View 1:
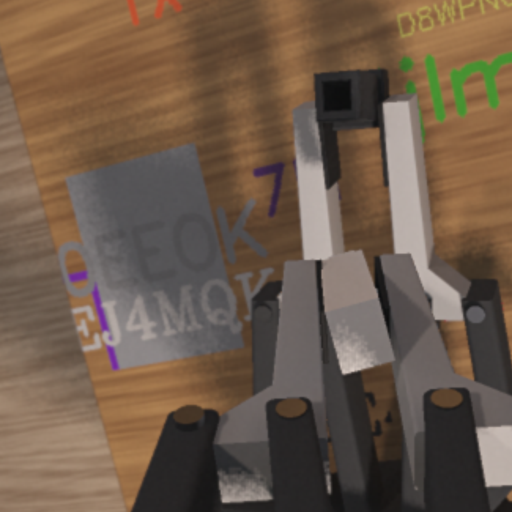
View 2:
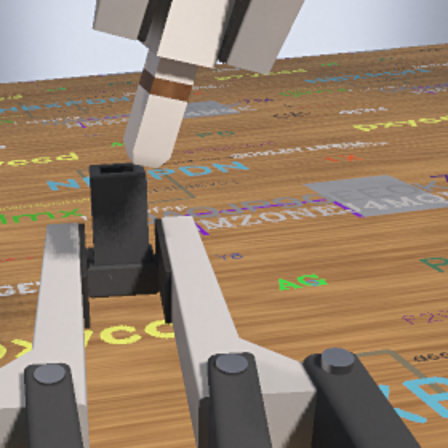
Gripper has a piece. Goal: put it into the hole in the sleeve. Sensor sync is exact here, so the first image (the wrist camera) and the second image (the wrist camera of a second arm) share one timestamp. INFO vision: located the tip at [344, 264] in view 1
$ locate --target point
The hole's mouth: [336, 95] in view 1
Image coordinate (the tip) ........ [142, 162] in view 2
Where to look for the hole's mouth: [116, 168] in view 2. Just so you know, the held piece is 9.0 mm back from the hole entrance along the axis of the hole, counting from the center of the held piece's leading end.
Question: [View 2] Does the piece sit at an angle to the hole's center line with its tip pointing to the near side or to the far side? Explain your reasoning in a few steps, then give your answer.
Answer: If it were straight, the piece would be seen about 78° from end-on
It's seen about 75° from end-on
Its tail end leans 78 - 75 = 3° to the near side, so its tip points to the far side
=> Far side

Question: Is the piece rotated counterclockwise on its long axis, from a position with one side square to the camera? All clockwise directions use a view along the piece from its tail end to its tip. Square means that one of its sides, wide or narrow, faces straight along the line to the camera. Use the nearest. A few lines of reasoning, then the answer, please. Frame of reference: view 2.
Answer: Across its tip, its midline runs from [130, 160] to [153, 164]
Square to the camera, that would run from [130, 158] to [154, 165]
So it's rolled about 20° counterclockwise
=> Yes

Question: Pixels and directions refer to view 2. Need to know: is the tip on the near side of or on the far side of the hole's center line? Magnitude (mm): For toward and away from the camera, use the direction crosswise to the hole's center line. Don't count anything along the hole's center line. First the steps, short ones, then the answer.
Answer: View 2: tip at [142, 162], hole at [116, 168]
View 1: tip at [344, 264], hole at [336, 95]
Let g be the gap along the axis, d the offset away from view 2's camera, and s the offset to the right in view 2
s ≈ 4.3 mm
In view 2 it looks 0.8 mm out along the axis: 0.98 g + 0.22 d = 0.8
In view 1 it looks 35.2 mm across the axis (down is positive): -0.98 d - 0.2 s = 35.2
Solving: g = 9.1 mm, d = -36.8 mm
=> 36.8 mm to the near side

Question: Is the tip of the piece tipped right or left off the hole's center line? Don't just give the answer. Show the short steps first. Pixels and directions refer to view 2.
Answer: Tip at [142, 162]
20 mm back along its center line: [181, 28]
If it were straight, that would be at [137, 23]
The difference has a component of 44.0 px right
At about 7.12 px/mm, that's 44.0 / 7.12 = 6.2 mm
Its tail end leans asin(6.2 / 20) = 18° that way, so its tip points left
=> Left

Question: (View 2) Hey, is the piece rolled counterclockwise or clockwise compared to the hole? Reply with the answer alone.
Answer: Counterclockwise

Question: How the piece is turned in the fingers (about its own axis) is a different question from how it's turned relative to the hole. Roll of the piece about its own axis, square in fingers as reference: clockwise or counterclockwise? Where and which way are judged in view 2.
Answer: Counterclockwise
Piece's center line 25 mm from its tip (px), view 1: [349, 289]
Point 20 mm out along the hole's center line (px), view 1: [310, 90]
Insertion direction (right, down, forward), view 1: [0.31, -0.21, 0.93]
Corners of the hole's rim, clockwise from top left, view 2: [100, 166], [131, 164], [133, 171], [101, 173]
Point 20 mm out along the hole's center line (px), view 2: [111, 62]
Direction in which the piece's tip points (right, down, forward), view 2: [-0.24, 0.88, 0.41]
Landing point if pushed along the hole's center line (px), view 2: [144, 219]
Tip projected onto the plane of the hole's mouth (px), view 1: [354, 259]

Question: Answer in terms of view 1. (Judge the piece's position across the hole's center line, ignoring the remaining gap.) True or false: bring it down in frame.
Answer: False

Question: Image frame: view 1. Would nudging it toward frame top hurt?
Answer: No
